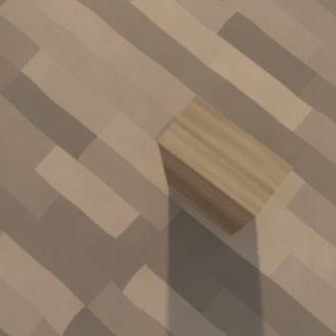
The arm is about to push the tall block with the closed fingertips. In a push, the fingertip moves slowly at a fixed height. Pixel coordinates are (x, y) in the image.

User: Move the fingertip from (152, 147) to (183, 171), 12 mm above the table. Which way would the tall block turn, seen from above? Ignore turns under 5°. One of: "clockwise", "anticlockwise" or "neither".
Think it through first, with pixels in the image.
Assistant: In the image, it goes mostly right.
The center of mass is at (216, 180). Projected to the push's height, it's at (212, 193).
The push's line passes through the center of mass.
Pushing right, through the center of mass, slides it with almost no turn.
Answer: neither
